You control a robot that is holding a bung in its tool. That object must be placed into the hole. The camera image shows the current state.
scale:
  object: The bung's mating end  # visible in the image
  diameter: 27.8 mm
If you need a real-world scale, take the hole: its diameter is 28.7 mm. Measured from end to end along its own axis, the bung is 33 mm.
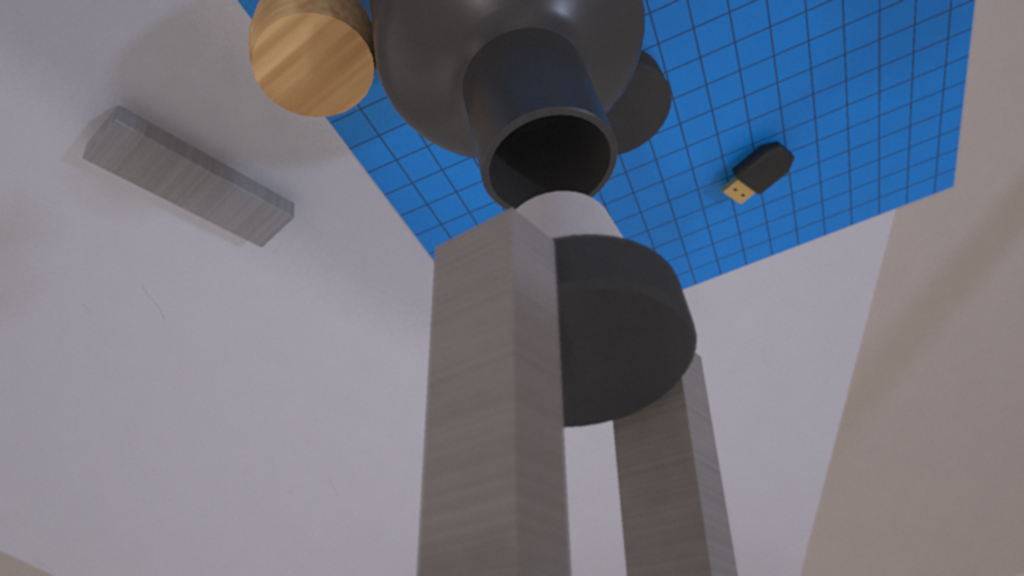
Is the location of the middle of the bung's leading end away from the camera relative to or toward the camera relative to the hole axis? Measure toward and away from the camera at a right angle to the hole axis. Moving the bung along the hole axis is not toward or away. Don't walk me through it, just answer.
Toward
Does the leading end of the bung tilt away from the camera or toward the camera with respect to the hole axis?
Away
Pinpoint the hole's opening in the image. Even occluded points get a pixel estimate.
[550, 166]
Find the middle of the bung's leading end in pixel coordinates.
[557, 234]
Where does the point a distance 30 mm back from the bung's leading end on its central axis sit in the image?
[580, 351]
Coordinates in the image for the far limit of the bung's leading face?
[568, 270]
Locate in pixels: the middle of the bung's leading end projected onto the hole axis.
[579, 255]
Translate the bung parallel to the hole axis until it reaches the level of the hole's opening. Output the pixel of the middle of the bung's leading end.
[529, 144]
